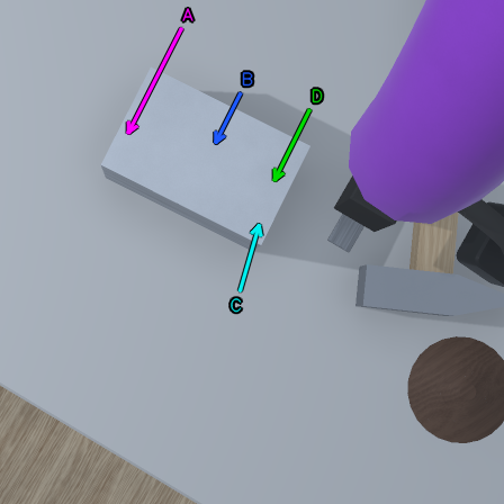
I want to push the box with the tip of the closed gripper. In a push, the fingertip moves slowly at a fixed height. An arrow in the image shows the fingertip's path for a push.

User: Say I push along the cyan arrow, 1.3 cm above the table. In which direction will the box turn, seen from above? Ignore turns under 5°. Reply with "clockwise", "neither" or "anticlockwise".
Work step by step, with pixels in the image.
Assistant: The push goes from (240, 290) to (259, 225).
In the image, it goes mostly up.
The center of mass is at (203, 162). Projected to the push's height, it's at (202, 166).
The push's line passes right of the center of mass.
Pushing up, right of the center of mass, turns it counterclockwise.
Answer: anticlockwise
